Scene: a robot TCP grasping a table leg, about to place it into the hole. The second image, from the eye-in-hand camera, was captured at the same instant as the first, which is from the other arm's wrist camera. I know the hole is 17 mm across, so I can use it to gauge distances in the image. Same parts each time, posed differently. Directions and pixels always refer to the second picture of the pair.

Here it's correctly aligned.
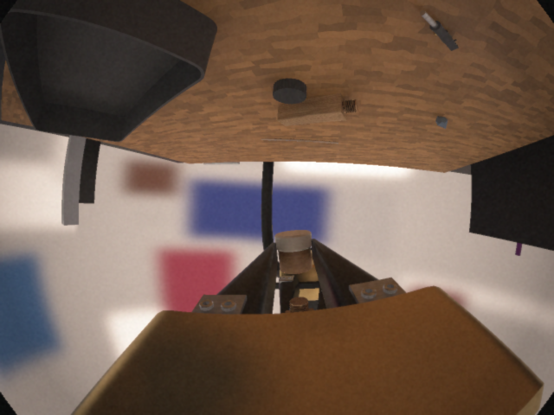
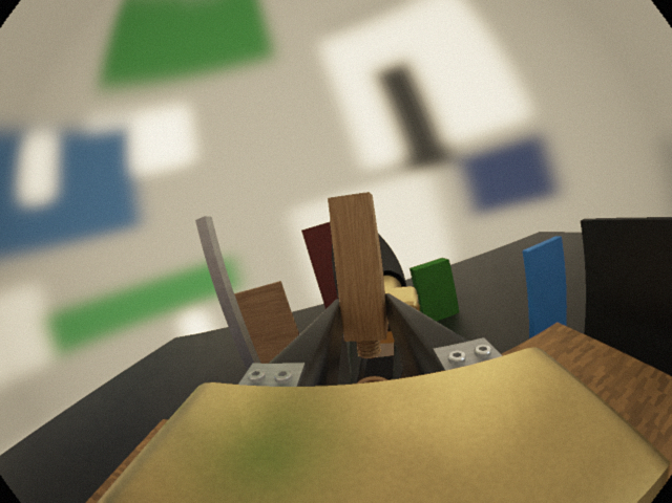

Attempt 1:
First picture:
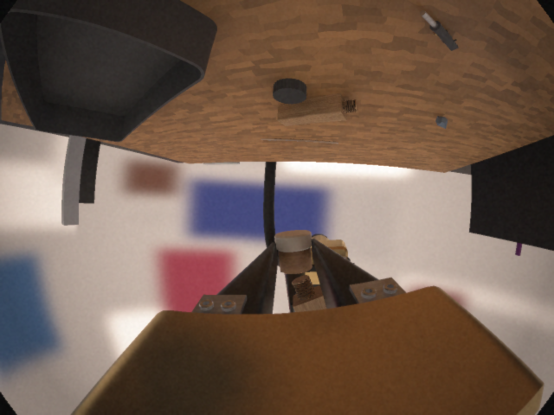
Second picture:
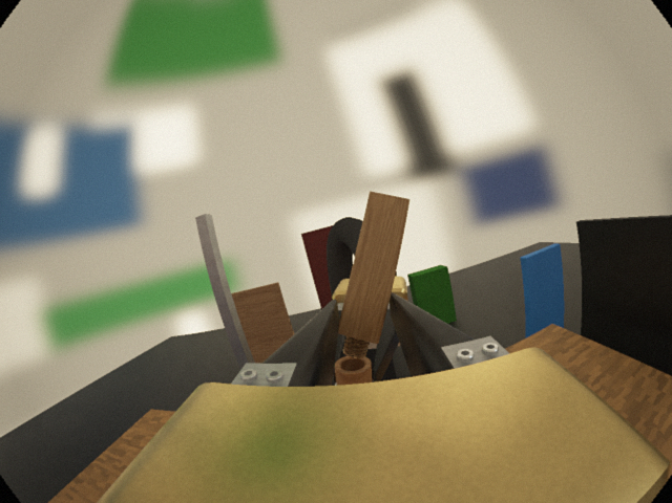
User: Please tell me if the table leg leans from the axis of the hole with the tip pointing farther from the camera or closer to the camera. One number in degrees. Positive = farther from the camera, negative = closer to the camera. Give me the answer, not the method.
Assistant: -1
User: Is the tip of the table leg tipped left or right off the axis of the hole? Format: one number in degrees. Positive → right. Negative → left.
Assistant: -17
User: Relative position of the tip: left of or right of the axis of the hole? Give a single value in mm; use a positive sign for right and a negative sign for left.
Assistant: 2
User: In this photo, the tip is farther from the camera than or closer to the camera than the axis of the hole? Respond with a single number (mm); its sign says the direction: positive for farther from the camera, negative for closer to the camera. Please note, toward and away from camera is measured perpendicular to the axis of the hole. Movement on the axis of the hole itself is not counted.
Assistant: -5
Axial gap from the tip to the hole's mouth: 11 mm

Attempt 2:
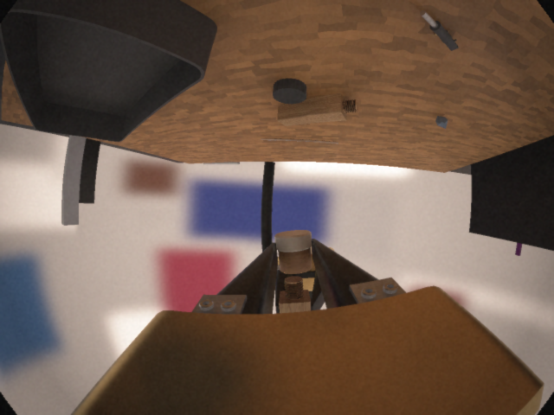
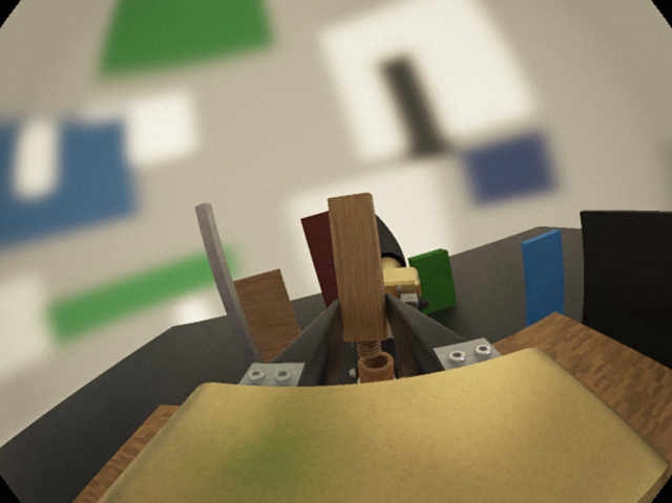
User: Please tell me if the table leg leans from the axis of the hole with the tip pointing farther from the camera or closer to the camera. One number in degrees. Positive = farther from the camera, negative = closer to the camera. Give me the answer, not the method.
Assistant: -2
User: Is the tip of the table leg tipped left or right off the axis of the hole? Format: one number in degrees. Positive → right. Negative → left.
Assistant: 1
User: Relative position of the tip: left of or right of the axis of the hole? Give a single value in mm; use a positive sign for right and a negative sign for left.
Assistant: -4
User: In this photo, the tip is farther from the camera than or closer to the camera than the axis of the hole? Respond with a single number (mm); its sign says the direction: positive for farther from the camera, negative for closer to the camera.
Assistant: -7
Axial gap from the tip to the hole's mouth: 12 mm

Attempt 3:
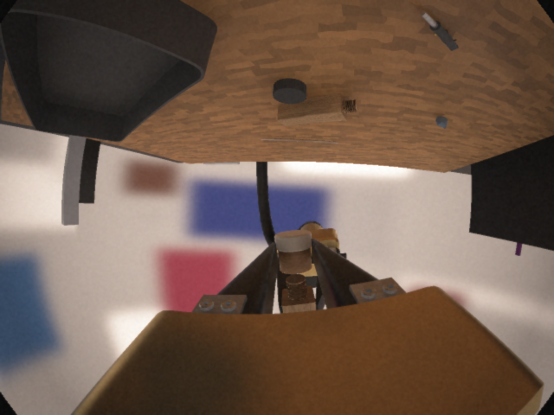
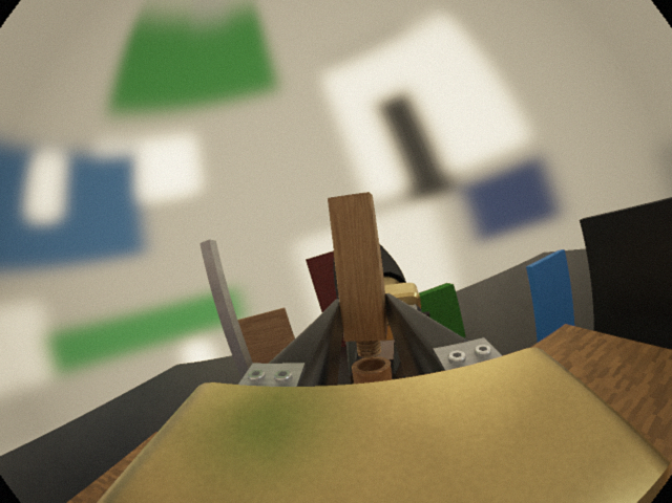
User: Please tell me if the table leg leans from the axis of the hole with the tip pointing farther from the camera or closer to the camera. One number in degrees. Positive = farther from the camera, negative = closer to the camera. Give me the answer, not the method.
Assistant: 7
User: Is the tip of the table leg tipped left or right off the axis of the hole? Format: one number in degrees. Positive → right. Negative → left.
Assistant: -1
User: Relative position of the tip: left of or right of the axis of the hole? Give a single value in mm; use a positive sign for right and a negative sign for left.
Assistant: 0
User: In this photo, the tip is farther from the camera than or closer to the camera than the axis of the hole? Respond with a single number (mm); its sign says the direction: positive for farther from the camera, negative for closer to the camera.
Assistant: 5
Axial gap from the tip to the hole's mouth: 6 mm

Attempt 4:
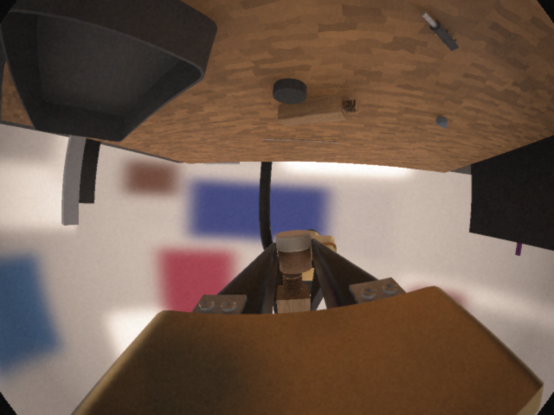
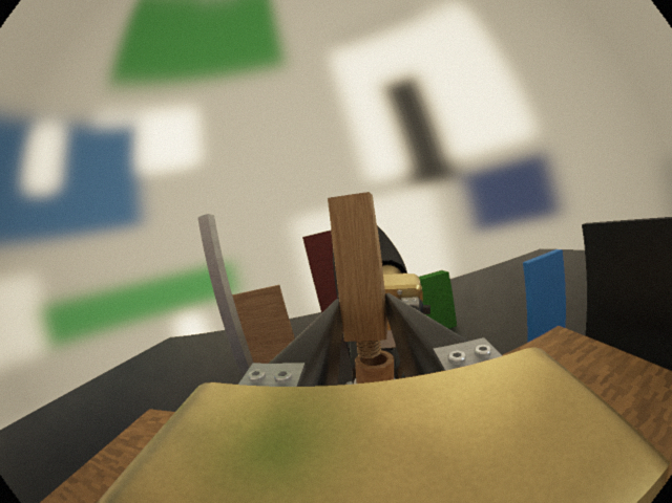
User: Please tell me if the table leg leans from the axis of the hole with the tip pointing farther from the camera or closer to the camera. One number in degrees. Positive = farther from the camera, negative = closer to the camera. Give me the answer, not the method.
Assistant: 3
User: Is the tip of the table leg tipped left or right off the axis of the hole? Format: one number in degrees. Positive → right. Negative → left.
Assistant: 3
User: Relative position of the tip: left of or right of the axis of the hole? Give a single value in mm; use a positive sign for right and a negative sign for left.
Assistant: -3
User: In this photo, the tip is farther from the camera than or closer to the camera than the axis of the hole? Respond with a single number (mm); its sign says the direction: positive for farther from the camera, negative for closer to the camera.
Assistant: 2
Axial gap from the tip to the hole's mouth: 3 mm

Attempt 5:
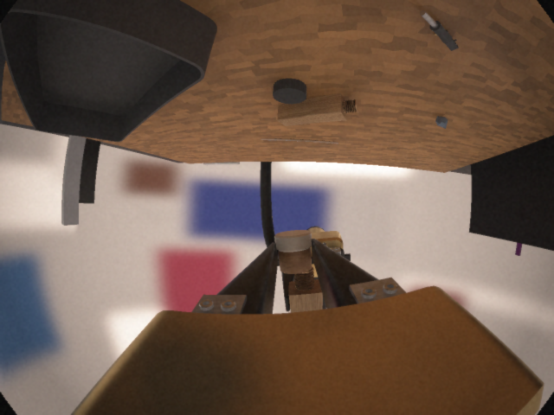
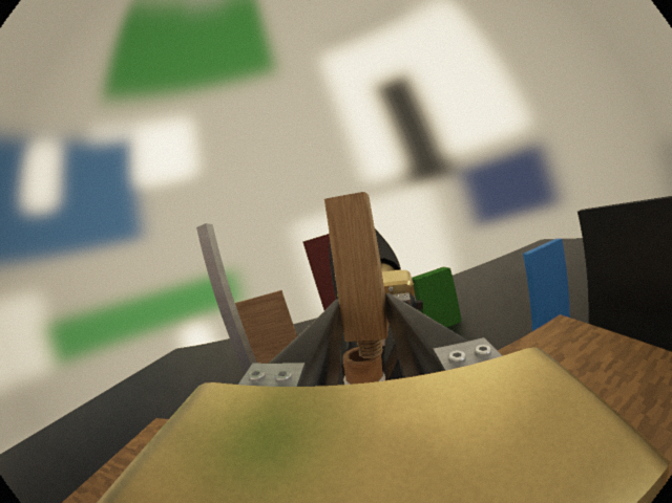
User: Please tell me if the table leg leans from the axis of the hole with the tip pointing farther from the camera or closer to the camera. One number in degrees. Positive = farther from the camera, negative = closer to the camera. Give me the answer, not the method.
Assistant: 1
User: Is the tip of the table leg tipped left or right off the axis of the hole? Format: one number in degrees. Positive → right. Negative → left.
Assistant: 1
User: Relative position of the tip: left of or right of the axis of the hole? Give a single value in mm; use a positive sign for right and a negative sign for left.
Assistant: 6
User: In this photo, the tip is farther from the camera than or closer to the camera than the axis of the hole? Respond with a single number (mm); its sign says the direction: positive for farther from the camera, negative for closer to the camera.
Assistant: 0
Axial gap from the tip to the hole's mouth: 0 mm
